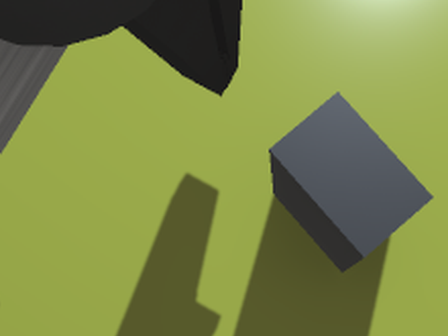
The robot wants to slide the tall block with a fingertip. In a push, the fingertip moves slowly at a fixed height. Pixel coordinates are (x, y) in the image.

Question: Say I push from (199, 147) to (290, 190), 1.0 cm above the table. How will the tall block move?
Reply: It slides along with almost no turn.

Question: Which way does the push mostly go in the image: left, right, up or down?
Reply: right
